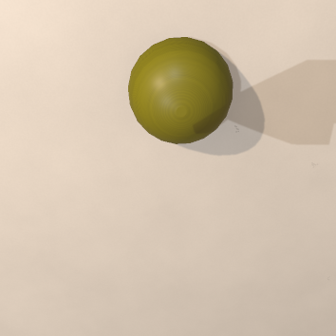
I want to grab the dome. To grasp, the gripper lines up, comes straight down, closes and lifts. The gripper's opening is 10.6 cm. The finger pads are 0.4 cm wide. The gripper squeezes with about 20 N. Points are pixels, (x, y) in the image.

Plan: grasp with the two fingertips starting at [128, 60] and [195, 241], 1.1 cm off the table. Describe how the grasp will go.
A finger catches its edge, and pushes it aside.
